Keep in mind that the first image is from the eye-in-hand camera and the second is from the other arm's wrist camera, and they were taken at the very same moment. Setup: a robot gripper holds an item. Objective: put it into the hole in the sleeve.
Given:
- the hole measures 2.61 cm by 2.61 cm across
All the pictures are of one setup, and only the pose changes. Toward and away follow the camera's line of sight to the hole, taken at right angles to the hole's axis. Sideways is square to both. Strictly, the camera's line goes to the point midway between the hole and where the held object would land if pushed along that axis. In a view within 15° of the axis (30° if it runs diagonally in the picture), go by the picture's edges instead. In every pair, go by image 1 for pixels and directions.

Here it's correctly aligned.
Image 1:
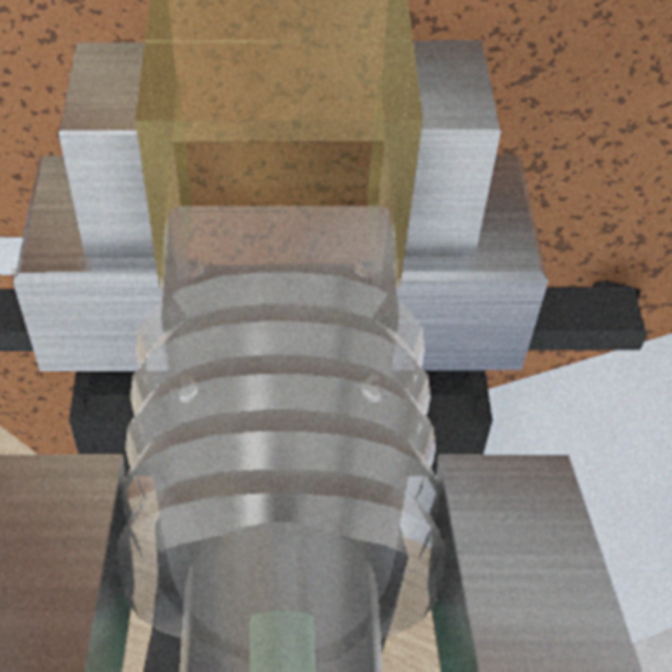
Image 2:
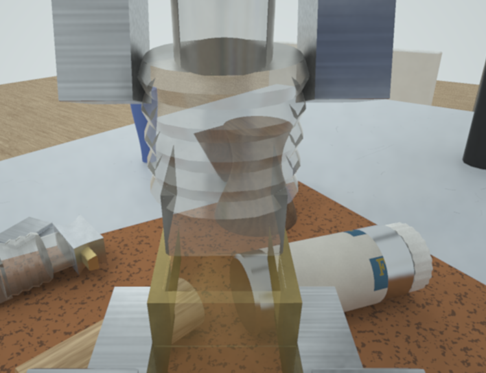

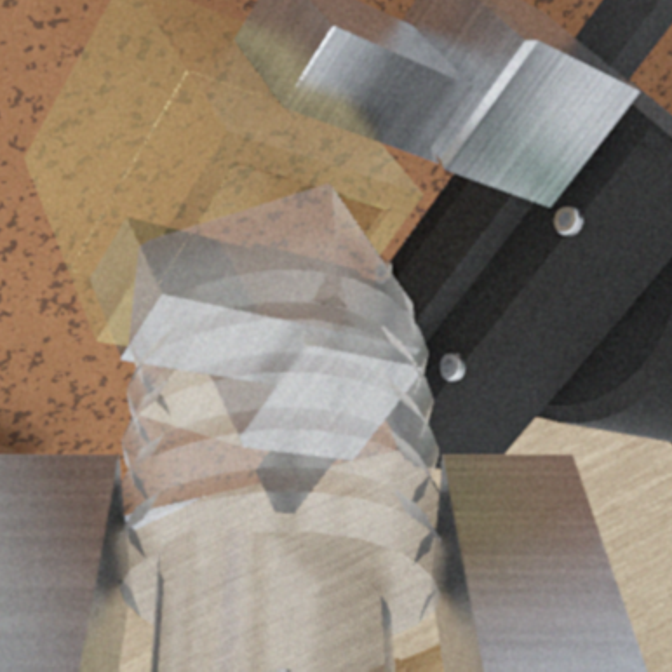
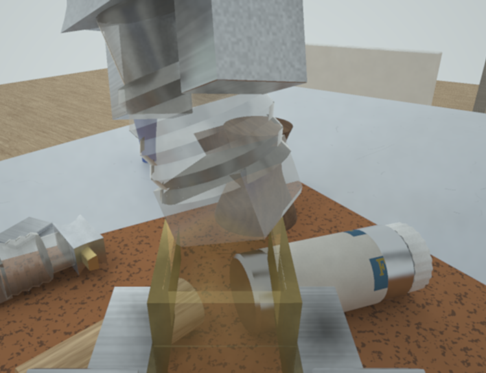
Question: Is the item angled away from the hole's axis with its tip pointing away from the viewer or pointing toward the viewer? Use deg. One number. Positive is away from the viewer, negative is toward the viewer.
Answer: 0
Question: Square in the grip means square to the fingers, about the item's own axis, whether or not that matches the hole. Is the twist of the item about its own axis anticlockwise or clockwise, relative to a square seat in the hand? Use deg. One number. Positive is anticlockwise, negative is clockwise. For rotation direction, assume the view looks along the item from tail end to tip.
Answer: 26
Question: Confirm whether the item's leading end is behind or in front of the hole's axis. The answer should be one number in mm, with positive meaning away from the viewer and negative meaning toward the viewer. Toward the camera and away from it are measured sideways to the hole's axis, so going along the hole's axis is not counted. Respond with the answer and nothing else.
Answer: -6.4
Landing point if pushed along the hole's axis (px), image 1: [257, 231]
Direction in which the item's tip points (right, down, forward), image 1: [0.01, -0.74, 0.67]
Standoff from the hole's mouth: 7.5 mm

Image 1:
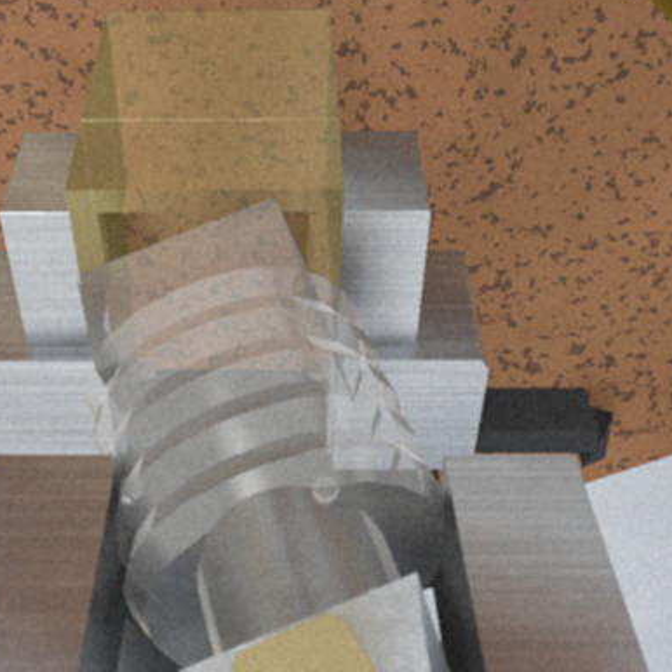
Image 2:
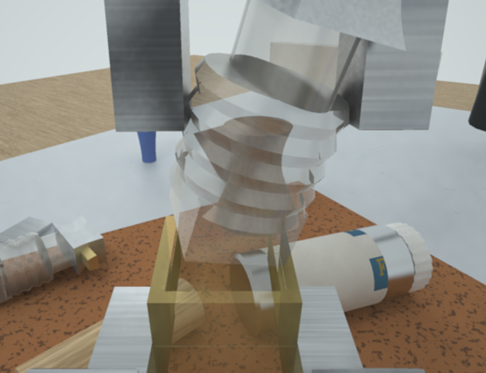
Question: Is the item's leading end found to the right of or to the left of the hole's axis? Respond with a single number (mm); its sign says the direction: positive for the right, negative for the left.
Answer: -0.7
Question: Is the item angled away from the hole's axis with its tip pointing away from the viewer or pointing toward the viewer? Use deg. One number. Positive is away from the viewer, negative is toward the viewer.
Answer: 2
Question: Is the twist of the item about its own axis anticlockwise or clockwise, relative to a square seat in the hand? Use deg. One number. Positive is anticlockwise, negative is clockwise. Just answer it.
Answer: 14
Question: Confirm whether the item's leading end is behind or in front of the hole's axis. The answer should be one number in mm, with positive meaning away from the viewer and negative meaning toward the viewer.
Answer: -2.8
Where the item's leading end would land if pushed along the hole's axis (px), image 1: [206, 272]
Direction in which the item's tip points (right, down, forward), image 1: [-0.27, -0.60, 0.75]
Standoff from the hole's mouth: 4.7 mm

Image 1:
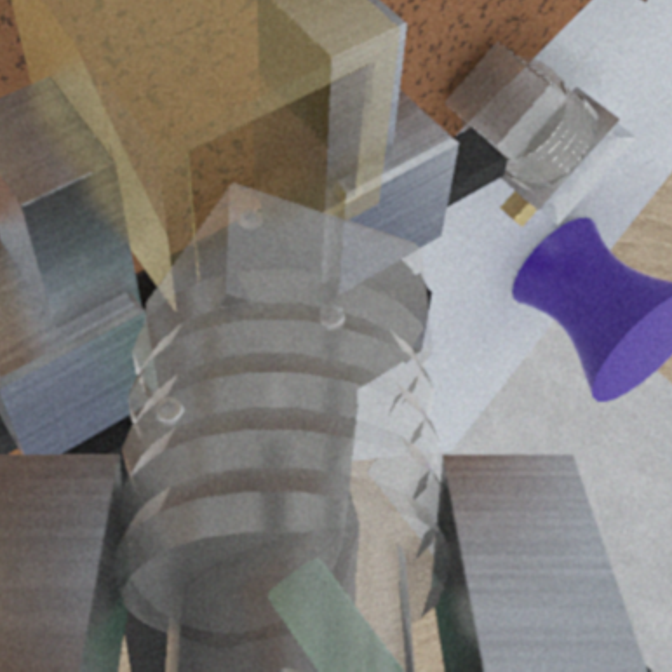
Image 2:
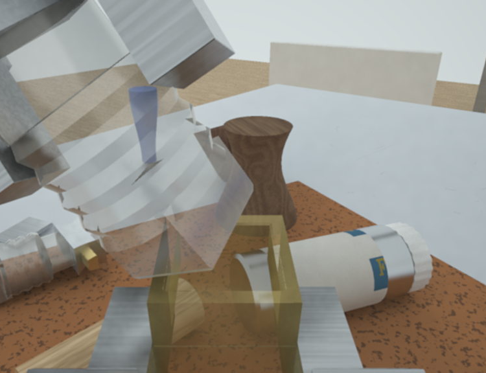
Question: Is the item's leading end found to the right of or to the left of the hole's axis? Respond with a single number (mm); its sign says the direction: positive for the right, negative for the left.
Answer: -7.7
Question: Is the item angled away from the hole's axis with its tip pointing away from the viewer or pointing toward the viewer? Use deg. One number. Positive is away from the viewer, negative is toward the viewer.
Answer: 17
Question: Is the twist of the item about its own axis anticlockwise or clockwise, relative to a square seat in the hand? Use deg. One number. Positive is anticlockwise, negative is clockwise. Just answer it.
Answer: -27
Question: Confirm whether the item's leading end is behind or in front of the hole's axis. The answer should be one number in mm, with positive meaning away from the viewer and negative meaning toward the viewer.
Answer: 1.3
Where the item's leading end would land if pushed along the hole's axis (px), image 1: [240, 220]
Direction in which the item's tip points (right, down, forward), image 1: [0.01, -0.74, 0.67]
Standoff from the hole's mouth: 9.1 mm

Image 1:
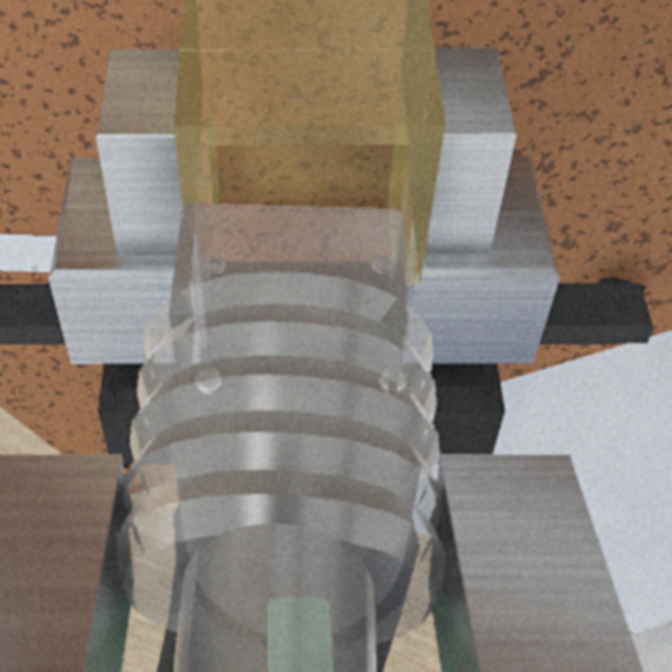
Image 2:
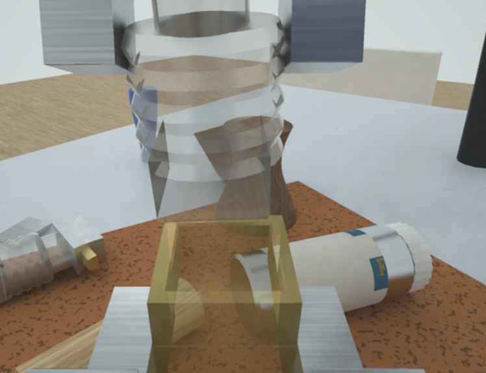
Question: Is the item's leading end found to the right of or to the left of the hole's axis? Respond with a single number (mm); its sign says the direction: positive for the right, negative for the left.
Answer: -2.2
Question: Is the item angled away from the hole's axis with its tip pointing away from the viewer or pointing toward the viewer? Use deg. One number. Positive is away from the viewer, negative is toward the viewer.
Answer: 0
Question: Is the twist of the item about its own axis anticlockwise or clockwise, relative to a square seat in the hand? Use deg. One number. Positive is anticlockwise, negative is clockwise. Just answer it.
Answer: 0
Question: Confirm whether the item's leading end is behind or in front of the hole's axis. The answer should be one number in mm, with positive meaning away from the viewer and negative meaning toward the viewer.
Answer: -6.4
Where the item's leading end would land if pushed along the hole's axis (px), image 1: [290, 182]
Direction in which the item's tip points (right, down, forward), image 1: [0.05, -0.74, 0.67]
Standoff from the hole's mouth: 14.2 mm
